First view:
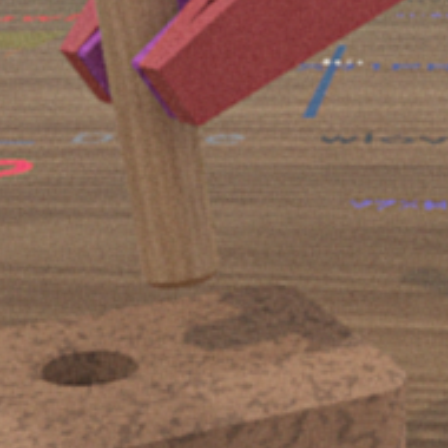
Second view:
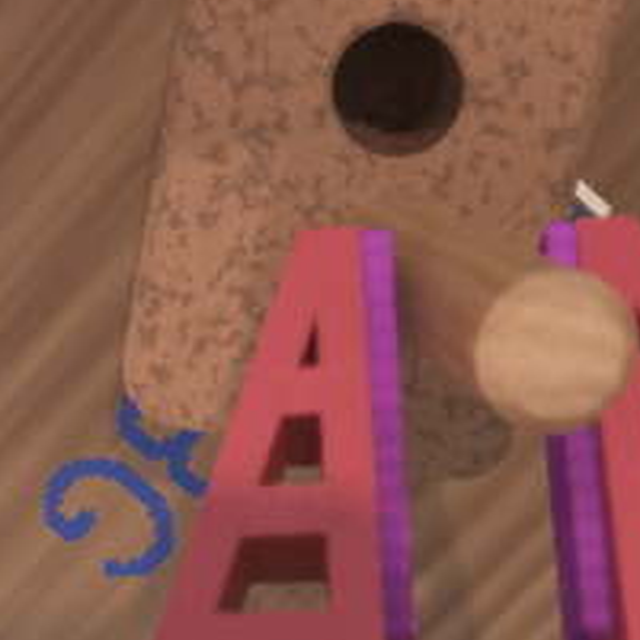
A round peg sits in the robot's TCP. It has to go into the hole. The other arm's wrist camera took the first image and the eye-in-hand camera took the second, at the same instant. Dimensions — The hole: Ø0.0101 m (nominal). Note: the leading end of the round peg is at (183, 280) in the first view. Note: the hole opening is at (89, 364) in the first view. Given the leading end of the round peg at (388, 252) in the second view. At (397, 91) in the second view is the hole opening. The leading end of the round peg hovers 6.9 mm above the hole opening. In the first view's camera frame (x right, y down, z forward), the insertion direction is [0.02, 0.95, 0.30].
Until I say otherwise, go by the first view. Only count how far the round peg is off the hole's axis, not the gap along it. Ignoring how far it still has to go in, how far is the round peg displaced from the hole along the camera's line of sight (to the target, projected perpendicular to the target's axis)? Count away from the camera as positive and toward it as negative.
+4.5 mm
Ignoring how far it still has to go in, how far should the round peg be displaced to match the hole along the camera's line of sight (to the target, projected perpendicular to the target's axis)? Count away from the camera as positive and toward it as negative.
-4.5 mm
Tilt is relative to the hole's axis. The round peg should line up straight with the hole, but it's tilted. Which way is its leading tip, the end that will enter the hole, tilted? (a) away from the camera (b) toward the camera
b
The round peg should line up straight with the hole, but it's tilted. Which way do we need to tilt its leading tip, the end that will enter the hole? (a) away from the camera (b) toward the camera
a
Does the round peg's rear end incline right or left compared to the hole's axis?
Left
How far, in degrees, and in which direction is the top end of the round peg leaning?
6° to the left
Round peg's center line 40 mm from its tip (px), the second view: (552, 350)
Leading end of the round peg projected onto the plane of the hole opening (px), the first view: (185, 341)
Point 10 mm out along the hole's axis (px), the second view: (405, 101)
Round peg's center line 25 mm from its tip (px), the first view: (143, 45)
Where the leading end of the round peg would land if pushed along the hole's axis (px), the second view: (384, 237)
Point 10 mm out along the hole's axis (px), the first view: (82, 272)
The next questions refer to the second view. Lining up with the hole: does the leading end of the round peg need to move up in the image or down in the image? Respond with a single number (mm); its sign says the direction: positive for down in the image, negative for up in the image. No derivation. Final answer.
-11.2
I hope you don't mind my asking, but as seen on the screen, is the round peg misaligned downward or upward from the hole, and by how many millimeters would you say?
Downward, 11.2 mm
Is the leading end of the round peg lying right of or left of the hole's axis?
Left
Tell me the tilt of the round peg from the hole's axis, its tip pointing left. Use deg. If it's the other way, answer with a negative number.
9
